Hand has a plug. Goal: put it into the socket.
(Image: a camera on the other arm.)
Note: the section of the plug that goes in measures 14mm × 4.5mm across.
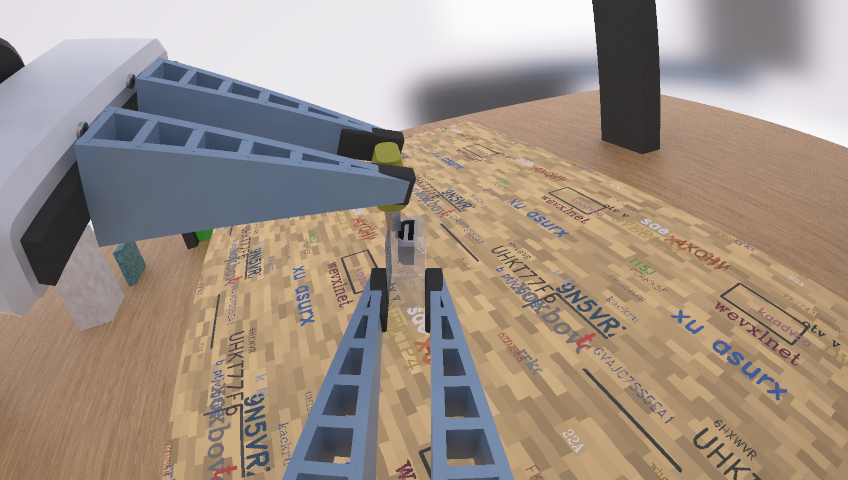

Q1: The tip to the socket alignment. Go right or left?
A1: right
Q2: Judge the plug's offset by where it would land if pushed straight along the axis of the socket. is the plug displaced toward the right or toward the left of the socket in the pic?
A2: toward the left
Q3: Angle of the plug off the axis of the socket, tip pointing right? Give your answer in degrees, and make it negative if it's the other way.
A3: 1.2
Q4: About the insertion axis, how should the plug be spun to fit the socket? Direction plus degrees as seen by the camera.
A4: CW 10.1°
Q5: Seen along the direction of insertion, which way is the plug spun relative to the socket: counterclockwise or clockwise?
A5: It's spun counterclockwise.
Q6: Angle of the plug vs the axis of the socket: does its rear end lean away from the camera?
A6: no
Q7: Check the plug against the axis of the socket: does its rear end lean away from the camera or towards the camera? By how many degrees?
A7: towards, 14.0°
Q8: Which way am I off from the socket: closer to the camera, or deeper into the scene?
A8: Deeper into the scene.
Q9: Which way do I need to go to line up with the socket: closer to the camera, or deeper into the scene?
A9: Closer to the camera.
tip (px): (391, 218)
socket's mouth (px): (406, 230)
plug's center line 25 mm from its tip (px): (387, 154)
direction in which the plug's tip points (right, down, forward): [0.01, 0.73, 0.68]
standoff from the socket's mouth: 1.8 mm
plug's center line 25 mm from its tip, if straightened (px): (389, 147)
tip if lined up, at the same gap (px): (406, 225)
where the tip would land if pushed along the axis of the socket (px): (392, 223)
